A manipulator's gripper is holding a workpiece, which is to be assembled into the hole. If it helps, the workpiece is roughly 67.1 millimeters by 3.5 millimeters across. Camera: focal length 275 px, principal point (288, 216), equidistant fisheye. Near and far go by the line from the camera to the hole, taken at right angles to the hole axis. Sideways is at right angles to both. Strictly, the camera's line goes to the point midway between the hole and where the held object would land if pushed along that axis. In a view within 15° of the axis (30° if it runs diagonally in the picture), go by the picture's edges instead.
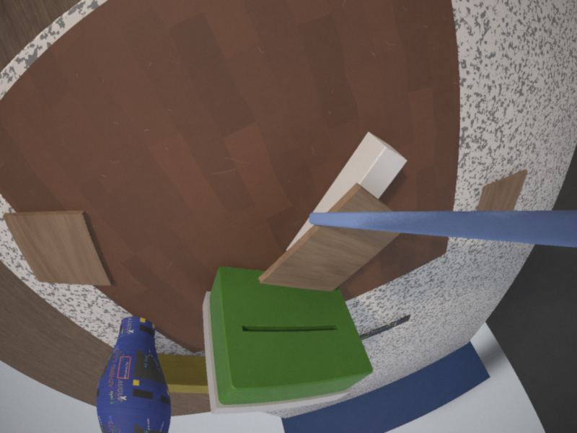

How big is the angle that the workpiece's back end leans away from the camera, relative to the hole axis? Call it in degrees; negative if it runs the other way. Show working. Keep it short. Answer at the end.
If it were straight, the workpiece would be seen about 47° from end-on
It's seen about 61° from end-on
Its back end leans 61 - 47 = 14° away from the camera, so its leading end points towards the camera
Final answer: 14

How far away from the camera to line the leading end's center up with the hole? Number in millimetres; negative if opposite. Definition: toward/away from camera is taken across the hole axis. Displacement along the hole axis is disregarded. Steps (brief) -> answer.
Leading end at (300, 286), hole at (294, 328)
Gap along the axis ≈ 21.9 mm
Pushed straight in, it lands at (286, 306)
Its miss has a component of 14.0 px away from the camera
Scale that way ≈ 1.16 px/mm
Offset = 14.0 / 1.16 = 12.1 mm
Final answer: -12.1

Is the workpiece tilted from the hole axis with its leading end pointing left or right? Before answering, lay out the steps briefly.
Leading end at (300, 286)
50 mm back along its center line: (360, 233)
If it were straight, that would be at (339, 225)
The difference has a component of 22.5 px right
At about 1.89 px/mm, that's 22.5 / 1.89 = 11.9 mm
Its back end leans asin(11.9 / 50) = 14° that way, so its leading end points left
Final answer: left

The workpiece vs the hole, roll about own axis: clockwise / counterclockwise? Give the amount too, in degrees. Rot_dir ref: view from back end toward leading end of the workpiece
12 deg counterclockwise
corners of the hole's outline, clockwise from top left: (242, 325), (337, 324), (339, 329), (243, 331)
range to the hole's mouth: 17.7 cm
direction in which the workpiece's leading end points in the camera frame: [-0.65, 0.67, 0.36]
